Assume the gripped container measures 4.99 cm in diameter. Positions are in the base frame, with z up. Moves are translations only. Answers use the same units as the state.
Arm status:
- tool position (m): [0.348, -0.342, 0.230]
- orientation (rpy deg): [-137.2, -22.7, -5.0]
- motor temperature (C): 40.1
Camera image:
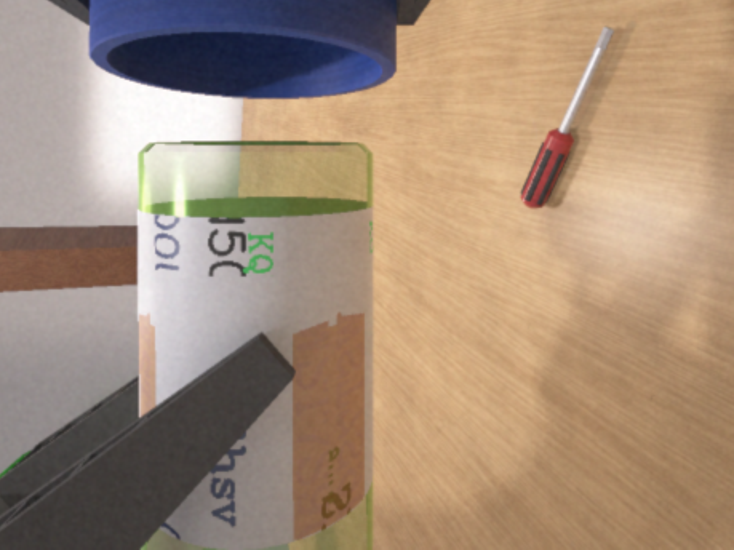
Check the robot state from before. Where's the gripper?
[0.348, -0.342, 0.230]

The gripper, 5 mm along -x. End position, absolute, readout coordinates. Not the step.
[0.343, -0.342, 0.230]
